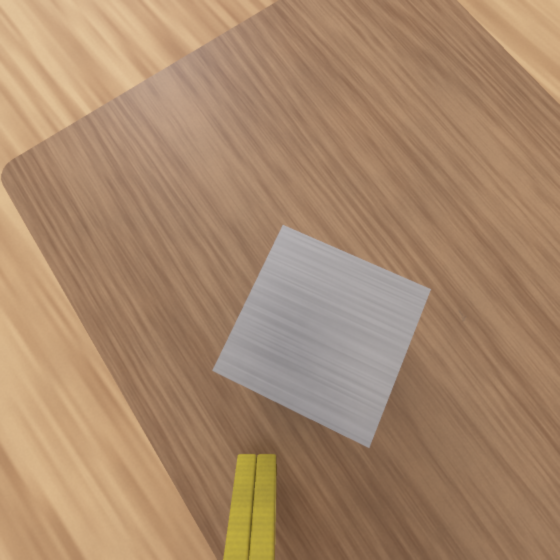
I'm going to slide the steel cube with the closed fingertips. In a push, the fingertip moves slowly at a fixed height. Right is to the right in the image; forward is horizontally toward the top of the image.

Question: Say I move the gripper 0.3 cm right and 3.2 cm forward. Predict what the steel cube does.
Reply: It slides, and turns clockwise by about 10° (seen from above).
